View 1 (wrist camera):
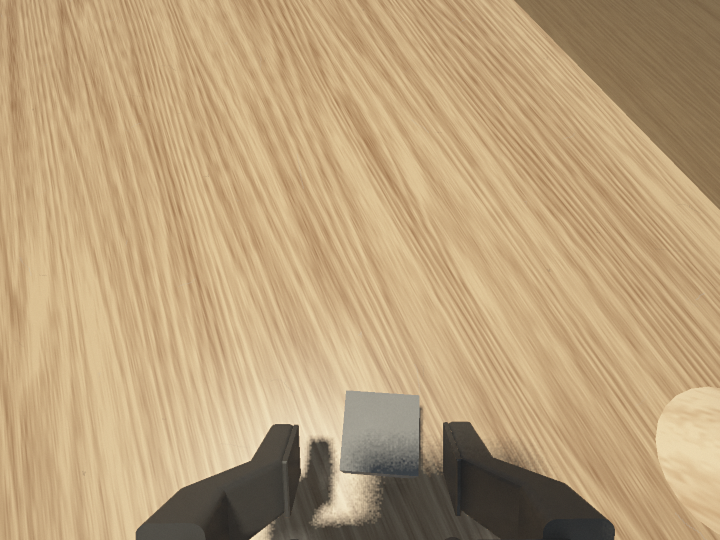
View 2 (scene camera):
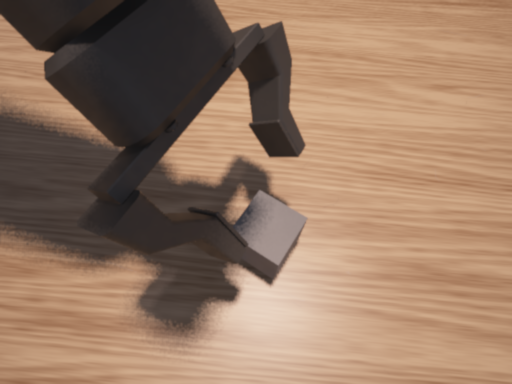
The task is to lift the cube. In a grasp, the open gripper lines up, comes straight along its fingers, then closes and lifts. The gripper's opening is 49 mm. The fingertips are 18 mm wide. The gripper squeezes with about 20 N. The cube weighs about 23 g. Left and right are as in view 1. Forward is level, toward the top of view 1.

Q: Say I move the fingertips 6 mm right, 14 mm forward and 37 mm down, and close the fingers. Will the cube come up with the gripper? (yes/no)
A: yes

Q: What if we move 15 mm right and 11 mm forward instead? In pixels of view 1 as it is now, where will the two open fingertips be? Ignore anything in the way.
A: (345, 415) and (484, 413)
